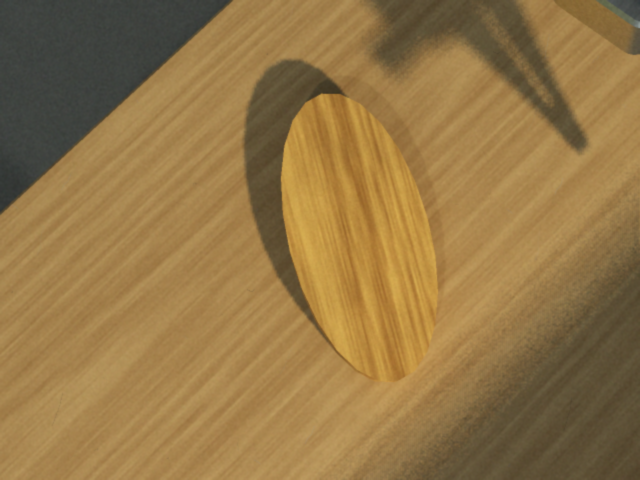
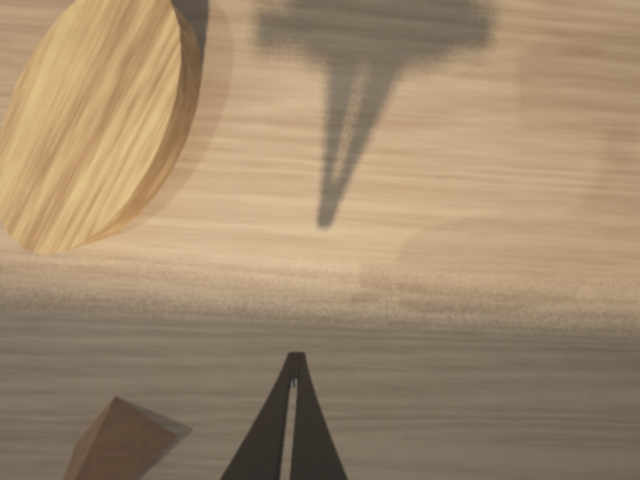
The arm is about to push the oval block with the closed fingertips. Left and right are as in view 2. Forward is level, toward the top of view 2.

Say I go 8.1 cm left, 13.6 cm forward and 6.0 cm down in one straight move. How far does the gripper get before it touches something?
About 13.5 cm
